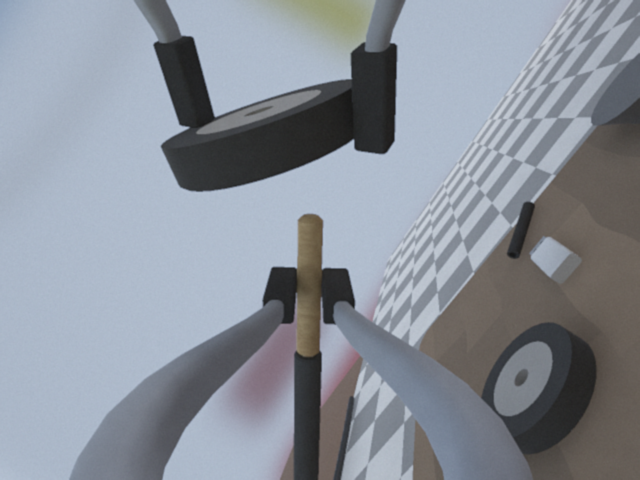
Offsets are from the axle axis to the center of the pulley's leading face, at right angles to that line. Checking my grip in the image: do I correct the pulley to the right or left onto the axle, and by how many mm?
Right, 11.4 mm
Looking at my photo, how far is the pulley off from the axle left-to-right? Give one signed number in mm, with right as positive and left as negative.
-11.4 mm
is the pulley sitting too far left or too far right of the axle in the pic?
too far left
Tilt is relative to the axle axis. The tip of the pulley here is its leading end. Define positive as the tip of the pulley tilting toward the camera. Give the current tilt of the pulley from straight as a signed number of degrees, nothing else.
-7
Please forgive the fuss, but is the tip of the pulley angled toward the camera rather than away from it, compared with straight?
No
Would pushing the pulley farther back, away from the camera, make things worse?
Yes
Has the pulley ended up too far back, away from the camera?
Yes
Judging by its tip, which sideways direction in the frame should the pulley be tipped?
Left
